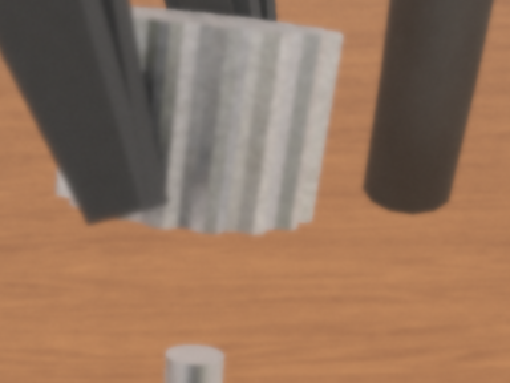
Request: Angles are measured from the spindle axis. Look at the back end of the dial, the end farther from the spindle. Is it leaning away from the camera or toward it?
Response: Toward it
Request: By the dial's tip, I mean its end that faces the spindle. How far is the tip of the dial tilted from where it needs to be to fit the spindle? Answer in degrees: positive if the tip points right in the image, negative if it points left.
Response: -4°
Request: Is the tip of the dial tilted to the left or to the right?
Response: The tip is tilted to the left.
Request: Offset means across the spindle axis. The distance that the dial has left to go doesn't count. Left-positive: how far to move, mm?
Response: -1.8 mm
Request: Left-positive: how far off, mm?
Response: 1.8 mm
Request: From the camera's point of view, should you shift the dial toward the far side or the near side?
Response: The near side
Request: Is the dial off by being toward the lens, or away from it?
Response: Away from the lens, 2.2 mm.
